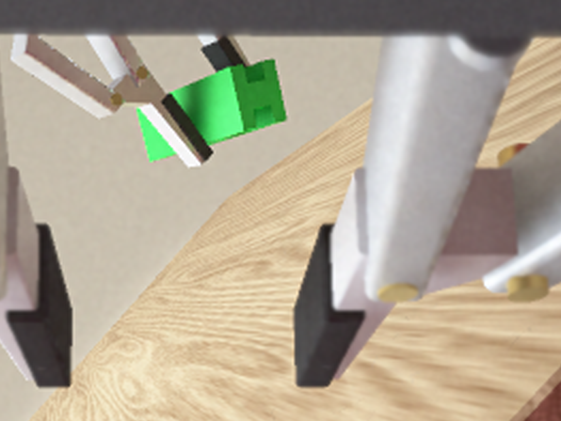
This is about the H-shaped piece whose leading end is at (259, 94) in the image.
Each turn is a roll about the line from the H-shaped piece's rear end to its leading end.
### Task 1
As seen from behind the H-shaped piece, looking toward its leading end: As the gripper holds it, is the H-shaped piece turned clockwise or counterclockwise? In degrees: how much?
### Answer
counterclockwise, 29°
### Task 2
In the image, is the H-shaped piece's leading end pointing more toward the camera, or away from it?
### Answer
toward
